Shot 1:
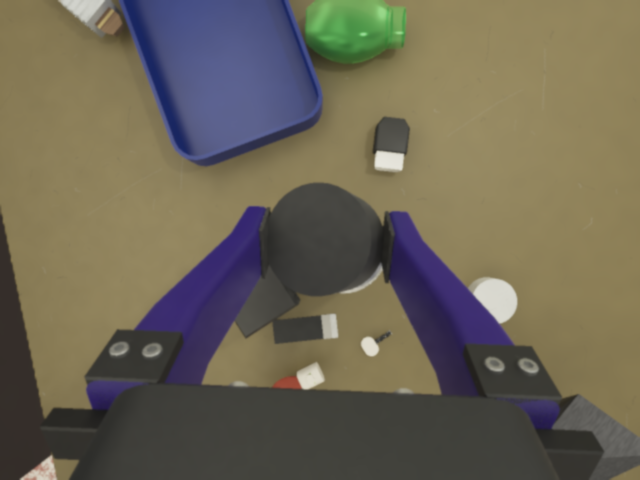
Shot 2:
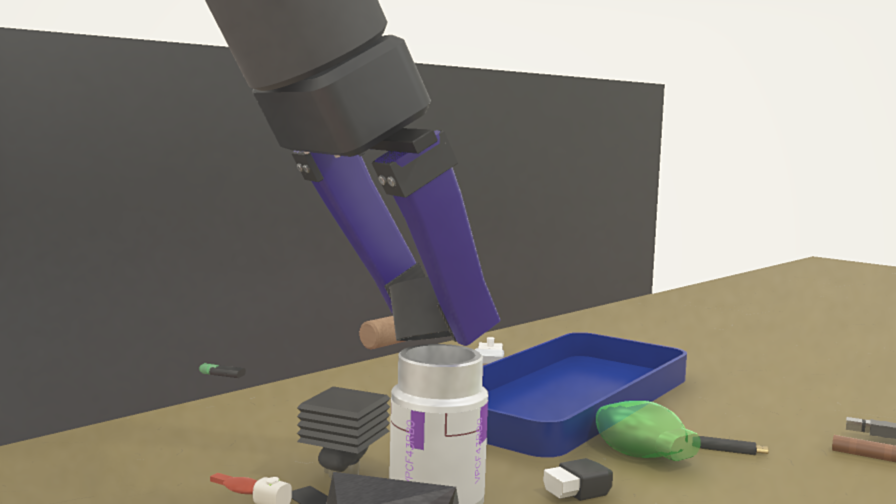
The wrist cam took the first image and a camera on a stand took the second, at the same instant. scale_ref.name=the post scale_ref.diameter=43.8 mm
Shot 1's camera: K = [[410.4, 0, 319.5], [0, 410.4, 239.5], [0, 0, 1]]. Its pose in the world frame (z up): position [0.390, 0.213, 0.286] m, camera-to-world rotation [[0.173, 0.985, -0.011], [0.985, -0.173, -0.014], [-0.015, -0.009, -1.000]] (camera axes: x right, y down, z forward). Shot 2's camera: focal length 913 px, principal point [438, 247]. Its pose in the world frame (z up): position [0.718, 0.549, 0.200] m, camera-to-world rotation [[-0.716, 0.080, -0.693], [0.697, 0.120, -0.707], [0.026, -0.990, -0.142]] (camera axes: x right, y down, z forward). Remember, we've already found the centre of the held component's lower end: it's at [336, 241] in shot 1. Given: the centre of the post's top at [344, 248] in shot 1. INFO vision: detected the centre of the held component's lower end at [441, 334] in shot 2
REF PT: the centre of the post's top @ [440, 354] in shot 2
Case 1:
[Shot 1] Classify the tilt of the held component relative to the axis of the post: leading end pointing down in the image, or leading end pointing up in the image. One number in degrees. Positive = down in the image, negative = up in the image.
2
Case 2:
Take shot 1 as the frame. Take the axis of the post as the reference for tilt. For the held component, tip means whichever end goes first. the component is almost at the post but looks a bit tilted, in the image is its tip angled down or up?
its tip is angled down.
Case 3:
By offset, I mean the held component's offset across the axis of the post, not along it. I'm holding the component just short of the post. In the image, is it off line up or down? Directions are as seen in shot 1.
up
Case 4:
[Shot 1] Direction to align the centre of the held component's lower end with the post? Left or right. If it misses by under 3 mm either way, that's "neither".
right
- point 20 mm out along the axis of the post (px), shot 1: [346, 249]
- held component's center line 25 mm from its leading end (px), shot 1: [317, 239]
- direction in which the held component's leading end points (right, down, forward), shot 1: [0.35, 0.05, 0.94]
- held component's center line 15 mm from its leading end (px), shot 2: [437, 306]
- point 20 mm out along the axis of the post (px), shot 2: [441, 316]
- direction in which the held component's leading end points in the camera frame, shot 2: [0.13, 0.98, -0.16]
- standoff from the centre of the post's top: 8.9 mm
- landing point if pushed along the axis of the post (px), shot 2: [441, 351]
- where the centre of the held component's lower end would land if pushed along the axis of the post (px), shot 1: [335, 241]
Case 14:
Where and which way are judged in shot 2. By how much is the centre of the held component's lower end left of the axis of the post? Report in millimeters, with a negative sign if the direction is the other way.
-0.3
